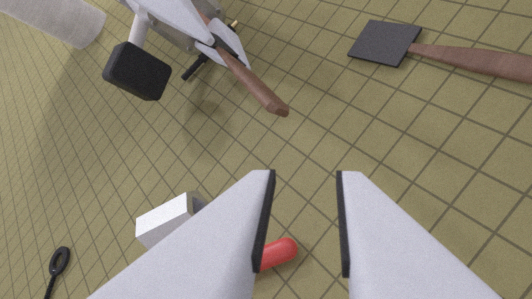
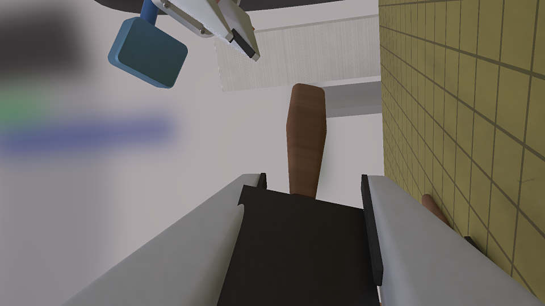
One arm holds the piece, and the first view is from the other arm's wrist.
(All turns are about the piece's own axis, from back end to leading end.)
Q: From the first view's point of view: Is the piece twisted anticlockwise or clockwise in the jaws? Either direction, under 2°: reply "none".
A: Anticlockwise
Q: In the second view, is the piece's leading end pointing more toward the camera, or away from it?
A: Away
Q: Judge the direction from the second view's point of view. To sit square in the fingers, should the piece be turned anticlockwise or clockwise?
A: Anticlockwise
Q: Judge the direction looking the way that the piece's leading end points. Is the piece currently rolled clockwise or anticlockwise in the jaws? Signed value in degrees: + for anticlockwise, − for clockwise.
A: -14
